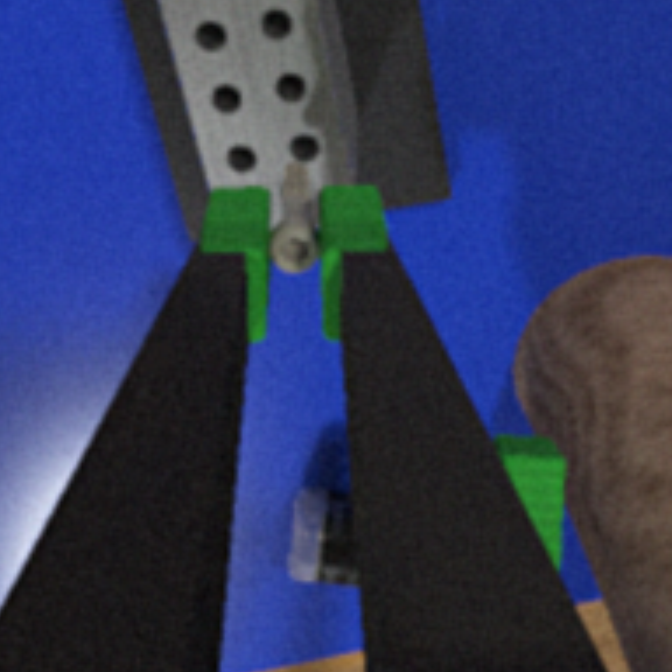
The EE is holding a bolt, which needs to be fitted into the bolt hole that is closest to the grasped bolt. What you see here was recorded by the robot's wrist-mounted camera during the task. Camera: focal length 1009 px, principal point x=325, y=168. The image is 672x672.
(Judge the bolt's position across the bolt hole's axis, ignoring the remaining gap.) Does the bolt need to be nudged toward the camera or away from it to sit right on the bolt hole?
Toward it

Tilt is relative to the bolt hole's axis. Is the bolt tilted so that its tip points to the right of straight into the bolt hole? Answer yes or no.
no

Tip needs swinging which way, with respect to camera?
Toward the camera.

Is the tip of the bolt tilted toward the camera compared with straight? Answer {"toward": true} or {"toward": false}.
{"toward": false}

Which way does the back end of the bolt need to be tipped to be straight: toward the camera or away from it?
The back end needs to be tipped away from the camera.
